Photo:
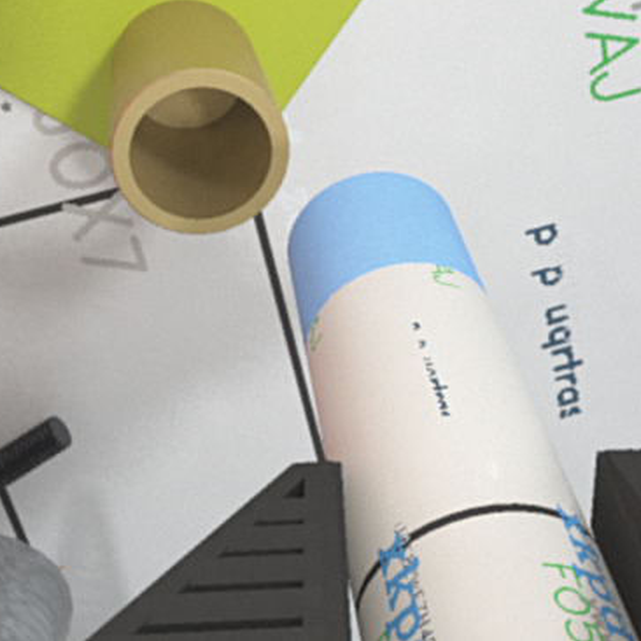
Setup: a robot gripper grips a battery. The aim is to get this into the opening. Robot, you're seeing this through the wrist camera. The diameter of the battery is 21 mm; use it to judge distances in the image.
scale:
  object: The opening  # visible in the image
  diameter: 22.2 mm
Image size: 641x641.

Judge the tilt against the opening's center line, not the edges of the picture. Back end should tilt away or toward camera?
toward
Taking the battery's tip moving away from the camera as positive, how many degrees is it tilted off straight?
-8°
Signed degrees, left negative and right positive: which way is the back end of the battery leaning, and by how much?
-4°
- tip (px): (371, 242)
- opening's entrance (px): (201, 154)
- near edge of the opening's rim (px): (177, 90)
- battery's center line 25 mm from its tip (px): (414, 381)
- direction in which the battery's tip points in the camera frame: [-0.17, -0.52, 0.84]
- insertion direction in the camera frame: [-0.21, -0.37, 0.90]
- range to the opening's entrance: 16.9 cm
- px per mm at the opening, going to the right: 6.5
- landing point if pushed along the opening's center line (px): (315, 129)
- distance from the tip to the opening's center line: 18.2 mm
